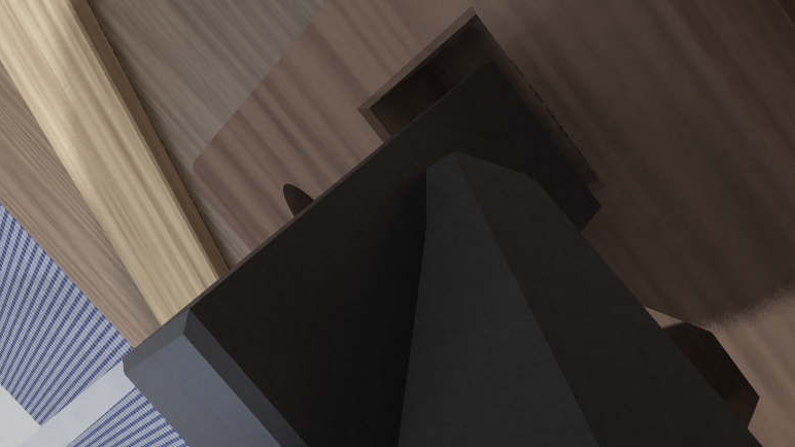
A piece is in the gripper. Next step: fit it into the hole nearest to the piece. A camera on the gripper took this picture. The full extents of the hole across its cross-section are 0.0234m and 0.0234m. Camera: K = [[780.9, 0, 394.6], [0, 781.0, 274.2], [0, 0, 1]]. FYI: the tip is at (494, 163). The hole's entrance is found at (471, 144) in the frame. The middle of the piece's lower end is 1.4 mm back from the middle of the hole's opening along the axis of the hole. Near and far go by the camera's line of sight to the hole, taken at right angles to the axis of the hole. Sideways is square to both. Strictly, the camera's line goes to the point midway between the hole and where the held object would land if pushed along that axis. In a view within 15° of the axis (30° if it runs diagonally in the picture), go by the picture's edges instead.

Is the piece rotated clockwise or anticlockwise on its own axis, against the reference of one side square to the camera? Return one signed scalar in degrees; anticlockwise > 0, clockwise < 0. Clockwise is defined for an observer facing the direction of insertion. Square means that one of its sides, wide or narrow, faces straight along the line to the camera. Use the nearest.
-10

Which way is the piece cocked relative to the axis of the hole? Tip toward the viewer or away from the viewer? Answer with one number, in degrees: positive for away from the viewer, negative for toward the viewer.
-1

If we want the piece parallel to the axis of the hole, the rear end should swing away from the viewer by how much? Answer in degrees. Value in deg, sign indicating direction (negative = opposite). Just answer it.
-1

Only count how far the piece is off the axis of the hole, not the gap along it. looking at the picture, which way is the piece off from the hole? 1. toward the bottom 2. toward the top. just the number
1

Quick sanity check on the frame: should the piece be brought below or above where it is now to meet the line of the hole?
Above

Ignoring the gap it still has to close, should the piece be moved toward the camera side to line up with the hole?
No

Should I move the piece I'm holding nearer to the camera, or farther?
I should move it farther.
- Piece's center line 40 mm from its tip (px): (275, 379)
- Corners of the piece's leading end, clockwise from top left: (408, 135), (496, 67), (592, 196), (492, 243)
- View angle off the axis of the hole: 44 deg
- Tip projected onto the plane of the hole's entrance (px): (500, 158)
